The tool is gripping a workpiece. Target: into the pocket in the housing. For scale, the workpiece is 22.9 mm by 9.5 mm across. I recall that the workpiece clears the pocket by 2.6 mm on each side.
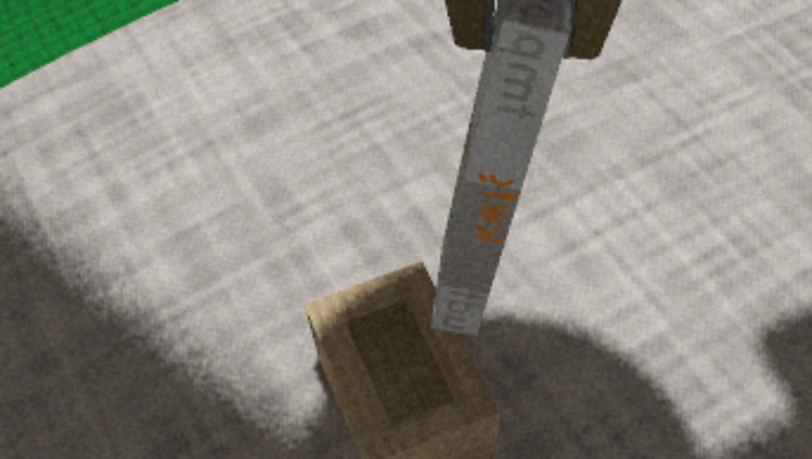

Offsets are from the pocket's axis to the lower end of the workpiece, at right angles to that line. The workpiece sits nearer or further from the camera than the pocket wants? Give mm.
Further, 8.3 mm.
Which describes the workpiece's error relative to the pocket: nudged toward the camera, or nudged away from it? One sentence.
It's nudged away from the camera.
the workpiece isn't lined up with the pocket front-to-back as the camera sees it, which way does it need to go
forward, toward the camera
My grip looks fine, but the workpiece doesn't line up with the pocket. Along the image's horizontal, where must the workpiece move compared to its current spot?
To the left of it.
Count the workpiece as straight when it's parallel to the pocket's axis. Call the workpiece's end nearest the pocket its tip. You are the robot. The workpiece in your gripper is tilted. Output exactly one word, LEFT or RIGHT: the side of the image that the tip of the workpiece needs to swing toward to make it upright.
RIGHT
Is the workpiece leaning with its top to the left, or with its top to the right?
Top to the right
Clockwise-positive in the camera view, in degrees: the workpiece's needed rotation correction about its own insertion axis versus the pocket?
-30°
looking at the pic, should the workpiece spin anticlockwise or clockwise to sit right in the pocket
anticlockwise
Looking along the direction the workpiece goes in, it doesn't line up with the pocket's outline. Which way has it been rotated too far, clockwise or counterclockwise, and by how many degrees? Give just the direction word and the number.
clockwise 30
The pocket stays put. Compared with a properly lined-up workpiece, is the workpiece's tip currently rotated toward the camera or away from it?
The tip is rotated 4° toward the camera.
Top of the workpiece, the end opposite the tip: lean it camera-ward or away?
Camera-ward
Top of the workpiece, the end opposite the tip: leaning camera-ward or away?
Away
